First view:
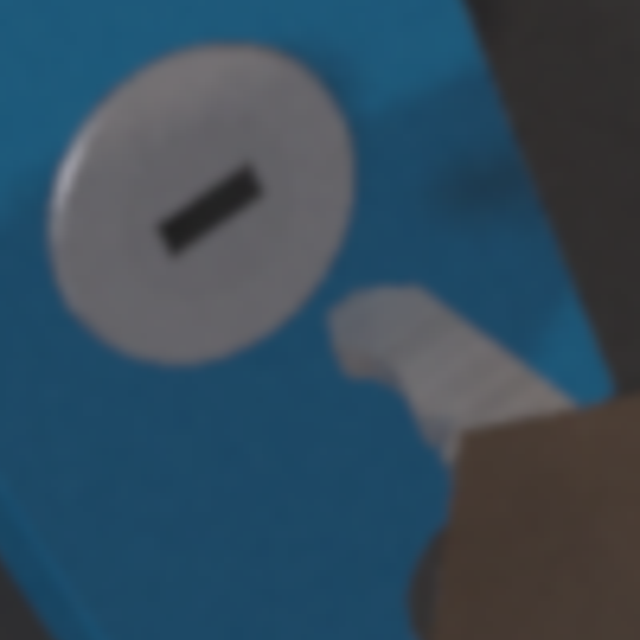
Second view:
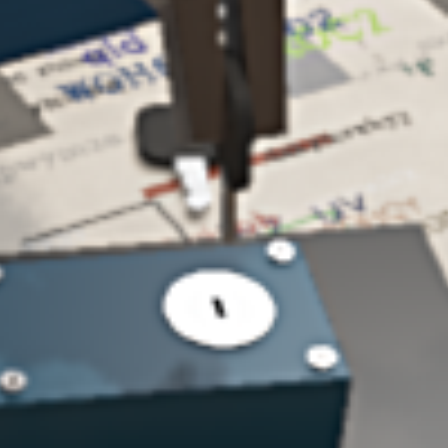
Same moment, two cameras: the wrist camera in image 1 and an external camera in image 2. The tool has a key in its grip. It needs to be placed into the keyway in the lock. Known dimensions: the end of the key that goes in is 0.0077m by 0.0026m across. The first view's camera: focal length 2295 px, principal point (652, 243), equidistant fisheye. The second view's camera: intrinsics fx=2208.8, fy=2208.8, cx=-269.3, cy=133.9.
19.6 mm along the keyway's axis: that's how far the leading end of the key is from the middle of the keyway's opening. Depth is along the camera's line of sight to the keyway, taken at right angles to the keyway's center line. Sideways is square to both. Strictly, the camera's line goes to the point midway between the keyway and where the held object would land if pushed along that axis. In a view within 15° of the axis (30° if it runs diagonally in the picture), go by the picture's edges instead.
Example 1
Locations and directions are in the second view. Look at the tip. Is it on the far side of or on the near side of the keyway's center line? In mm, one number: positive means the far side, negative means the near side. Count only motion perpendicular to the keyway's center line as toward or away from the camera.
0.0
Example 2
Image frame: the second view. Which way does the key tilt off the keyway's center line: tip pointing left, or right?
right
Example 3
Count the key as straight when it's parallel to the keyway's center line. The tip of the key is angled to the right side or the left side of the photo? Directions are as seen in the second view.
It is angled to the right side.
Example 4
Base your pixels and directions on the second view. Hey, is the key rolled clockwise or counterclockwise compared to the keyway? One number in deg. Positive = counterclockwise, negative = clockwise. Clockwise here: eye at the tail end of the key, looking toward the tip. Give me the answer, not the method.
0
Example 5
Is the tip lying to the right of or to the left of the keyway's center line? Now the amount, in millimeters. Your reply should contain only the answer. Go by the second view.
0.1 mm right
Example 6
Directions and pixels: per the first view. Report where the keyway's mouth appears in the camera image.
(210, 209)
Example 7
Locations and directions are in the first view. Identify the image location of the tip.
(350, 315)
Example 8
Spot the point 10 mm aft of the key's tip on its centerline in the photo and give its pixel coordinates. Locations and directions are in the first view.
(436, 384)
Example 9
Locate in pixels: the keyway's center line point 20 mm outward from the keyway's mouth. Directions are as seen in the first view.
(354, 319)
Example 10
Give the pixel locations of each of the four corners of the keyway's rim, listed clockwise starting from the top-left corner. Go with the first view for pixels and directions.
(154, 225), (249, 159), (266, 194), (171, 259)
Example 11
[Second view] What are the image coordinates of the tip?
(225, 242)
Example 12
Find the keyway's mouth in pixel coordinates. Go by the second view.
(219, 308)
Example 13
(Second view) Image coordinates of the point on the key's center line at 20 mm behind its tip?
(228, 173)
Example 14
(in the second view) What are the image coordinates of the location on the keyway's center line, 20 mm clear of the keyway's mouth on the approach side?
(225, 241)
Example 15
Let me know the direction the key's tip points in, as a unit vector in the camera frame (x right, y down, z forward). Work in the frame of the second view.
[0.10, 0.79, 0.60]
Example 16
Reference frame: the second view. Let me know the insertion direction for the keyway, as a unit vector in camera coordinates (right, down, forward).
[0.06, 0.80, 0.60]
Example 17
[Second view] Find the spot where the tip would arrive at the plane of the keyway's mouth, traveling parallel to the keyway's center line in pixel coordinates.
(219, 307)
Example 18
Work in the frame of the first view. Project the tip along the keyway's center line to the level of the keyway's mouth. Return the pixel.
(210, 208)
